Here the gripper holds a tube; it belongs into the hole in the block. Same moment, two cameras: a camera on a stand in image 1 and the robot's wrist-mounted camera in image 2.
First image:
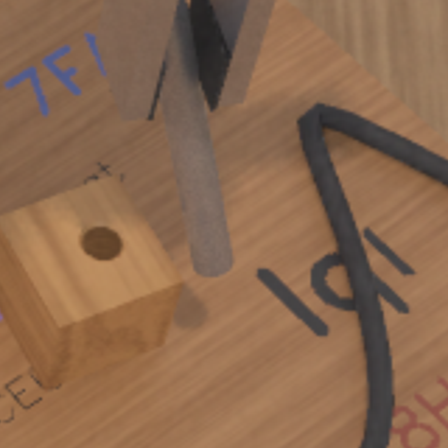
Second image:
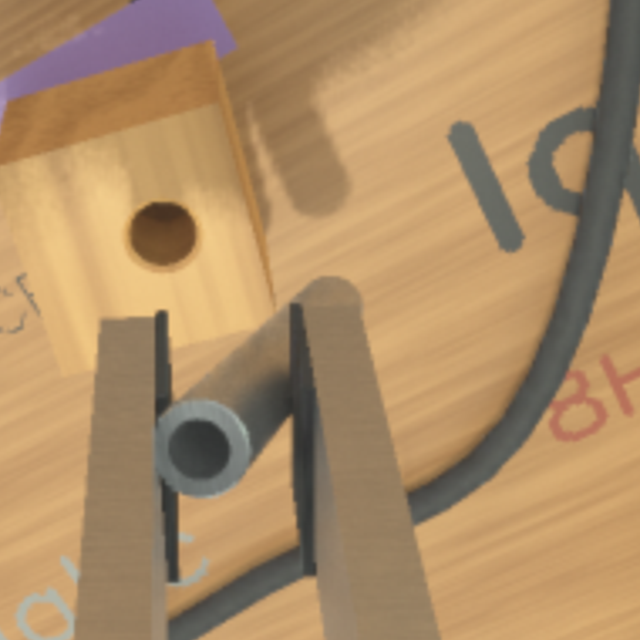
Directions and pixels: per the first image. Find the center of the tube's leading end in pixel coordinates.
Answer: (213, 263)
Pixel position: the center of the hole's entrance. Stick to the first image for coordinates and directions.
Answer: (102, 241)
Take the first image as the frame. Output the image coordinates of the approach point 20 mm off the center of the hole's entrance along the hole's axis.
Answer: (114, 194)
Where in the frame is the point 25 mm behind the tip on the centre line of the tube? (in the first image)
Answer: (198, 186)
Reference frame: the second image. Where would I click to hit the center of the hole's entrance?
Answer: (163, 236)
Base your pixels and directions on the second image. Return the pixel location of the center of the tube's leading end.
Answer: (330, 308)
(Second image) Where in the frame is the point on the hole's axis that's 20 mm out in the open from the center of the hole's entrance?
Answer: (162, 295)
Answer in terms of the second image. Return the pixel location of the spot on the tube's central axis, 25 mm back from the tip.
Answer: (302, 338)
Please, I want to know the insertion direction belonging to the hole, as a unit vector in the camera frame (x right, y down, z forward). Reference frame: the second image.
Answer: [0.04, -0.56, 0.83]
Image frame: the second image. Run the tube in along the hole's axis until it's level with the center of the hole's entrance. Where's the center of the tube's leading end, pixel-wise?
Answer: (329, 303)
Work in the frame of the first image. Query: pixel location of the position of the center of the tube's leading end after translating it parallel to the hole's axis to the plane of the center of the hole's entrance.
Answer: (211, 267)
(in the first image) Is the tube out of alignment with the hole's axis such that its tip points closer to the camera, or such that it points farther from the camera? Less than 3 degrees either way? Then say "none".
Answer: closer
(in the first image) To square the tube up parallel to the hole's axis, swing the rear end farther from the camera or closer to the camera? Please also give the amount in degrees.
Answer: 9 degrees closer
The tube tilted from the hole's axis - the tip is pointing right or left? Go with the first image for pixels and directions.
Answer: right
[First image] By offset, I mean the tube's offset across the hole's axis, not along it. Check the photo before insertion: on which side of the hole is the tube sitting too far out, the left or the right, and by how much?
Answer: The right, 26.5 mm
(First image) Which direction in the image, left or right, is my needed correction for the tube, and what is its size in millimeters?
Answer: Left, 26.5 mm
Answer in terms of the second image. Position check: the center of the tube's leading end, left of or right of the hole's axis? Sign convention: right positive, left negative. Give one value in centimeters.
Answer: 2.27
